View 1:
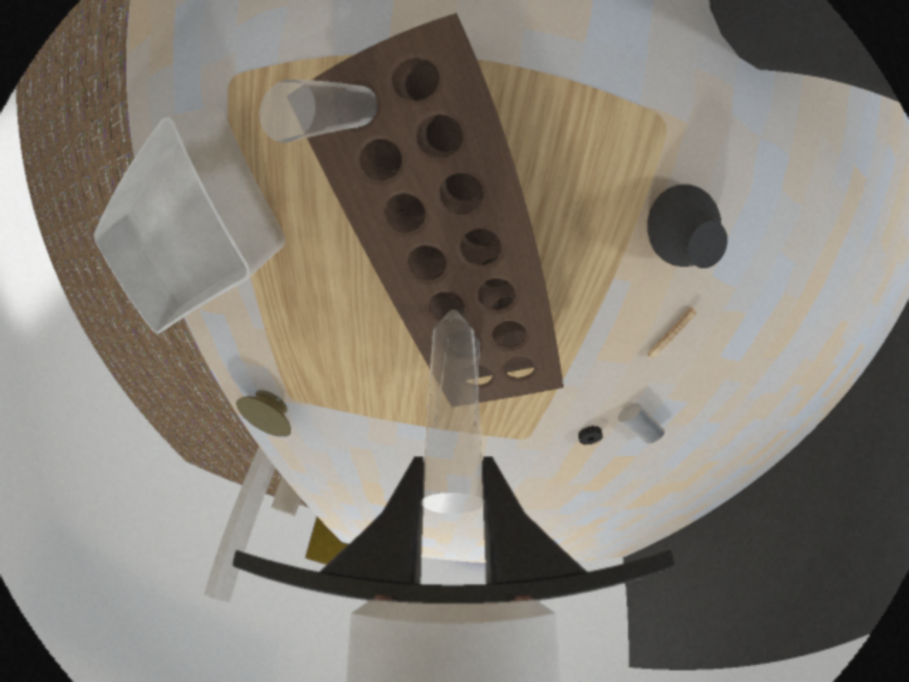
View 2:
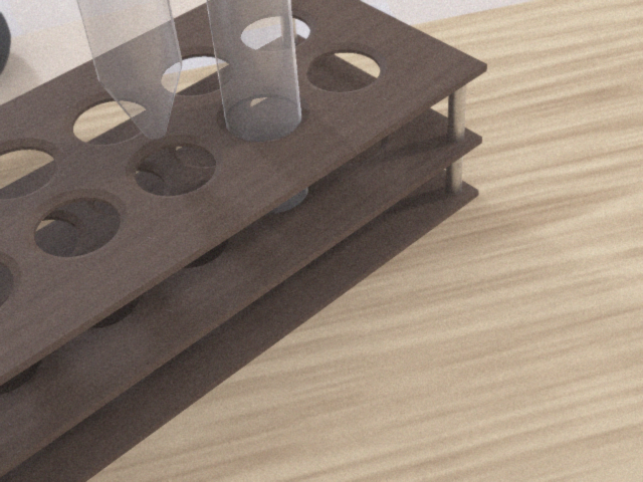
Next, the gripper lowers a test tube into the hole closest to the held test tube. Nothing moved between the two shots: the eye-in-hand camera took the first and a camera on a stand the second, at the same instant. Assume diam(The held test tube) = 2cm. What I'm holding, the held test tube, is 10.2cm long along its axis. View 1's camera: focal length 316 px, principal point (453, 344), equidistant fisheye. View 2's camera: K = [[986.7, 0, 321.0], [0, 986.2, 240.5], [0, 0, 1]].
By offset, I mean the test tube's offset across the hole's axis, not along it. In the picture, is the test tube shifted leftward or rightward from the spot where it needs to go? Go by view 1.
It's shifted rightward.
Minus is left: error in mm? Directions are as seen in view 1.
4 mm
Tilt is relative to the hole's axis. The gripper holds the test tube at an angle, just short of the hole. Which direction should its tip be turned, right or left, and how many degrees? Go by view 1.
Right, 5.0 degrees
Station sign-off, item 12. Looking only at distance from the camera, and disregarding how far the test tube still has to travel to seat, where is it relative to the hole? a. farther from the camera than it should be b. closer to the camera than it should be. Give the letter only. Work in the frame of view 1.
b
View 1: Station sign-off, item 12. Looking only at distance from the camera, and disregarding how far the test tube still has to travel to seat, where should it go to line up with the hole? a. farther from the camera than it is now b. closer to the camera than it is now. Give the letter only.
a
